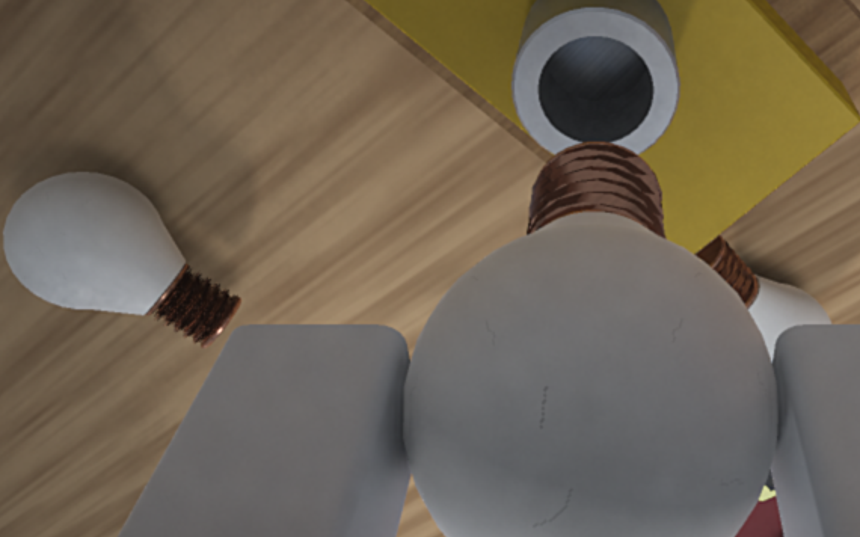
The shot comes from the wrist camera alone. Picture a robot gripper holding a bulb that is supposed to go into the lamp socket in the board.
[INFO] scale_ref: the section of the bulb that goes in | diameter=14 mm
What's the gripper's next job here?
It's lined up and straight, so slide it straight in.
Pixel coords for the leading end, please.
(596, 196)
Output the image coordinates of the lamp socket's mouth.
(595, 92)
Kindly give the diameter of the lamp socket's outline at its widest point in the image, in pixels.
116 px
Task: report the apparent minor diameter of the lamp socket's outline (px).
107 px
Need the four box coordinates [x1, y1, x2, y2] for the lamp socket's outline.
[538, 36, 653, 144]
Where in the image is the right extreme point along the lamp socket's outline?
(653, 94)
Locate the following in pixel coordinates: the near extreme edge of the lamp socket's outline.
(597, 36)
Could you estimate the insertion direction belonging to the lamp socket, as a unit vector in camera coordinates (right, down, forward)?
[0.00, -0.60, 0.80]
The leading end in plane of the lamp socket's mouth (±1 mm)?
no
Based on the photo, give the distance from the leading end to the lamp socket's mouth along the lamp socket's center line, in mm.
26.9 mm
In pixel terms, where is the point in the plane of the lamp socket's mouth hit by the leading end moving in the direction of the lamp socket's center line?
(599, 90)
